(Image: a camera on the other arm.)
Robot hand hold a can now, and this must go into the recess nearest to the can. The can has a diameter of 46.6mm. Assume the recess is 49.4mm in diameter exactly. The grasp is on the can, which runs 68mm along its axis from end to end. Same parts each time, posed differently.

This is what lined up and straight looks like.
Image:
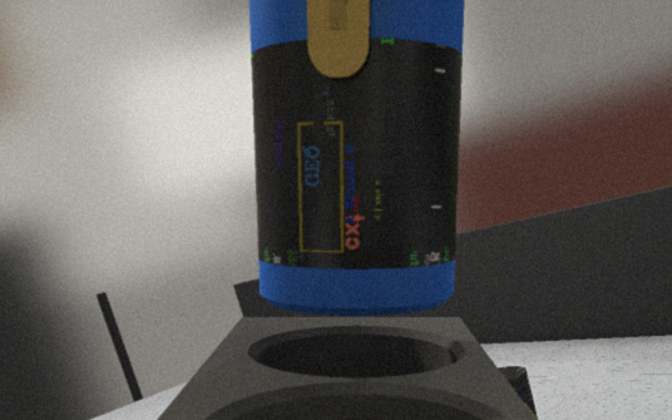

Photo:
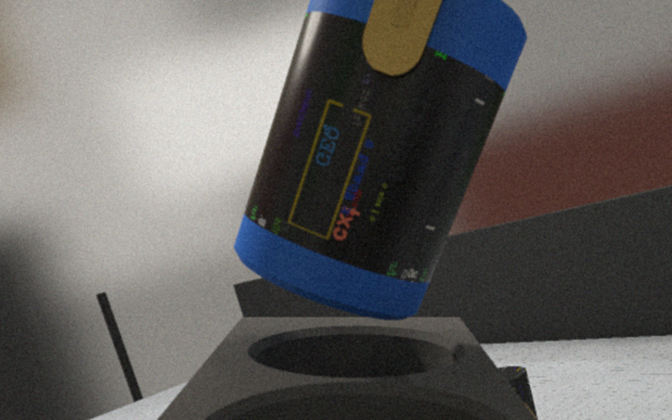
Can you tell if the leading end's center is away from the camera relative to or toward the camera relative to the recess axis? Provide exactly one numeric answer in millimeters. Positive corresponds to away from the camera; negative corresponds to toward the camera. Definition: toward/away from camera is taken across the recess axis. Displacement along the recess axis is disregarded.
0.7
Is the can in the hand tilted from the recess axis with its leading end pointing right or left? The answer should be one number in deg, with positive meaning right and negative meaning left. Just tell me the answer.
-20
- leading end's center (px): (324, 284)
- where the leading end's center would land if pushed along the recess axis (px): (325, 347)
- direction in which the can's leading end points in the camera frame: [-0.34, 0.90, 0.28]
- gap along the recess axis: 15.6 mm
